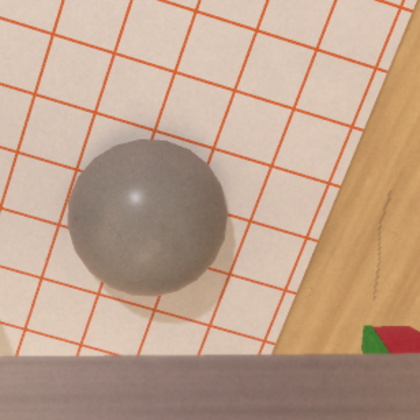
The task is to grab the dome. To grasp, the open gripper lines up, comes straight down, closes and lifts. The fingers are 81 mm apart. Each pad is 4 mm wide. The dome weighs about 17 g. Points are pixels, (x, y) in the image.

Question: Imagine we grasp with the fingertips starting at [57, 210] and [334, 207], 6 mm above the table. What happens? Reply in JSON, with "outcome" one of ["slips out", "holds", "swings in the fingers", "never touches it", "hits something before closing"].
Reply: {"outcome": "holds"}
